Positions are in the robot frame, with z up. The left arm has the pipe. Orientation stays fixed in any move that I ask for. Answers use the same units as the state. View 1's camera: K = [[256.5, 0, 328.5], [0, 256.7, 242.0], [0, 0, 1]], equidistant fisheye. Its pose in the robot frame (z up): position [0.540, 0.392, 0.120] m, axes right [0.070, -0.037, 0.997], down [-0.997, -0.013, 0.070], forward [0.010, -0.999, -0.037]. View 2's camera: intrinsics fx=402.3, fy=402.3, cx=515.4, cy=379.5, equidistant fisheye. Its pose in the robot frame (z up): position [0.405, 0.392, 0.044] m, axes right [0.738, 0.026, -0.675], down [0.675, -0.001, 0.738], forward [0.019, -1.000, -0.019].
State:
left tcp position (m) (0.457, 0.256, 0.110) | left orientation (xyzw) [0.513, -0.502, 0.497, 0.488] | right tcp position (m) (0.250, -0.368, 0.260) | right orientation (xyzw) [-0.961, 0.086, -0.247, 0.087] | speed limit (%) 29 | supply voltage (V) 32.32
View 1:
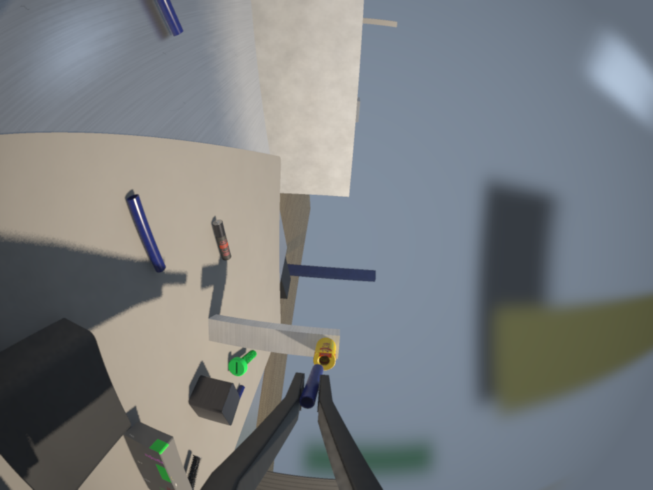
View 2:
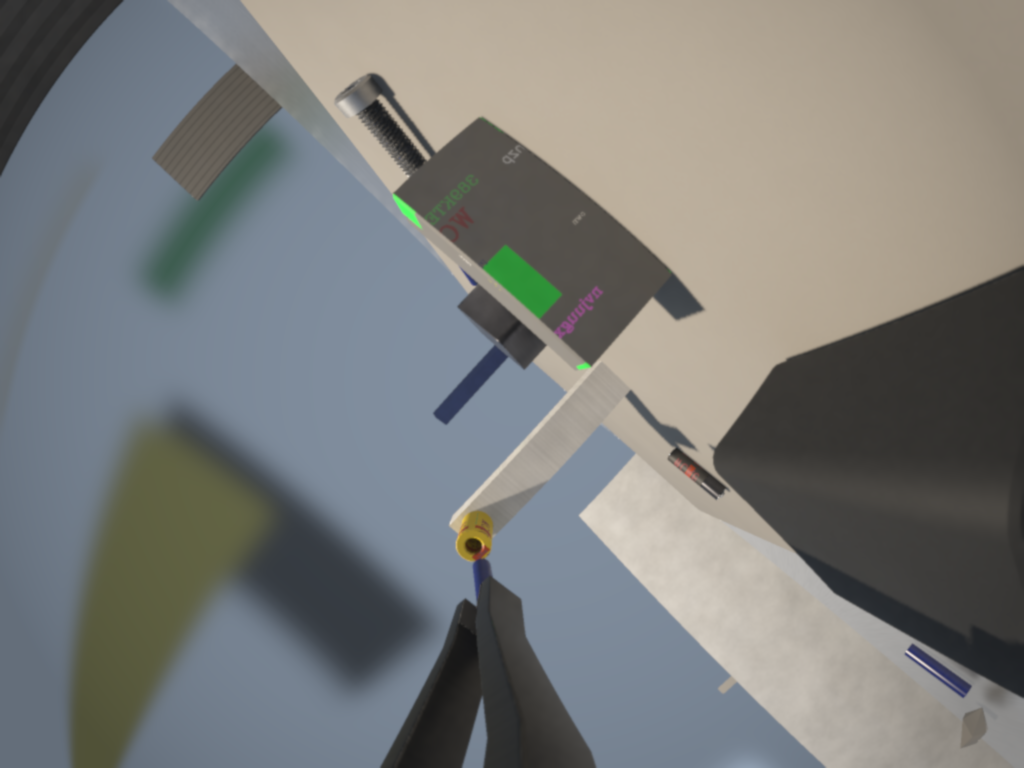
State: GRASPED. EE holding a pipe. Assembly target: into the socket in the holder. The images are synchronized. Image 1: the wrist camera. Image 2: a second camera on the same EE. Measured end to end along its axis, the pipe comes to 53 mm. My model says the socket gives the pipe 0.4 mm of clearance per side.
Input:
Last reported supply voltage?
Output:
32.32 V
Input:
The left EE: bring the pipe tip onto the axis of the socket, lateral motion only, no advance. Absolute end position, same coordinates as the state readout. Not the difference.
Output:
(0.453, 0.256, 0.114)
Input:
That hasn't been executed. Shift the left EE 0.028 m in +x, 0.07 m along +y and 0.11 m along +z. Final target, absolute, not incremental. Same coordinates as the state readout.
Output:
(0.485, 0.326, 0.220)
